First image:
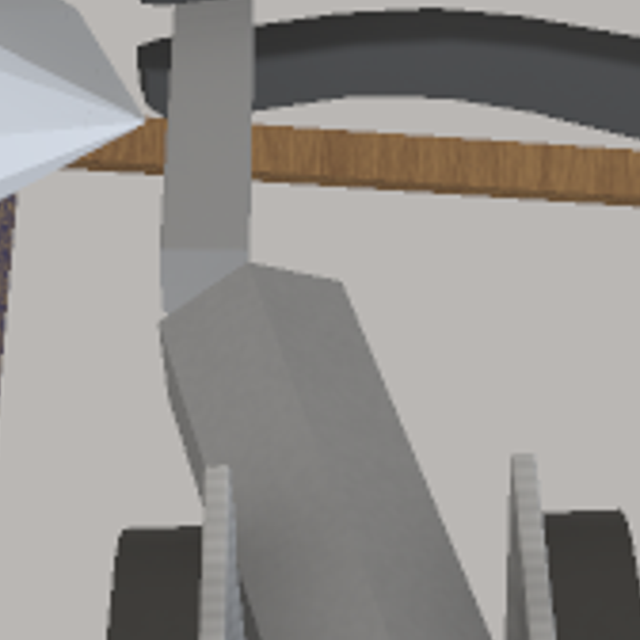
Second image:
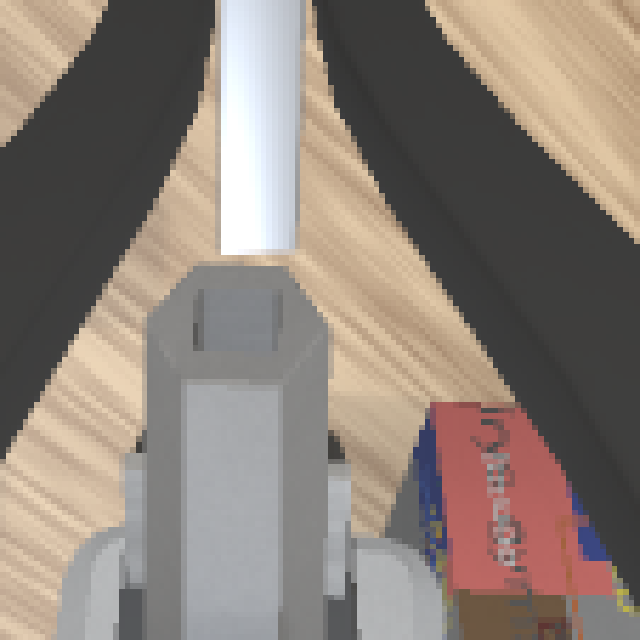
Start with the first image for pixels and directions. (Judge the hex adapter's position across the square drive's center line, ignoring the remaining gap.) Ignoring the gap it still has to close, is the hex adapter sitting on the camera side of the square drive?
Yes
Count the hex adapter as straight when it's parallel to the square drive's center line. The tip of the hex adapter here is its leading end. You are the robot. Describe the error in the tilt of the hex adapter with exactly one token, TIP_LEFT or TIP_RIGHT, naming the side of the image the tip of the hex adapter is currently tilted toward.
TIP_LEFT
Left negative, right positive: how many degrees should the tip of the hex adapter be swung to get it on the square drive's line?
15°
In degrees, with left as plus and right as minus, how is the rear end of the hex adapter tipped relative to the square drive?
-15°
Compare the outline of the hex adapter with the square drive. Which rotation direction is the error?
Counterclockwise
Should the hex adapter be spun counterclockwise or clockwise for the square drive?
Clockwise
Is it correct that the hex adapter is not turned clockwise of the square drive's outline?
Yes
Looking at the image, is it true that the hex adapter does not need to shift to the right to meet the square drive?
Yes
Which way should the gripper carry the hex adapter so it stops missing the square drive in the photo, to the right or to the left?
It should carry it to the left.
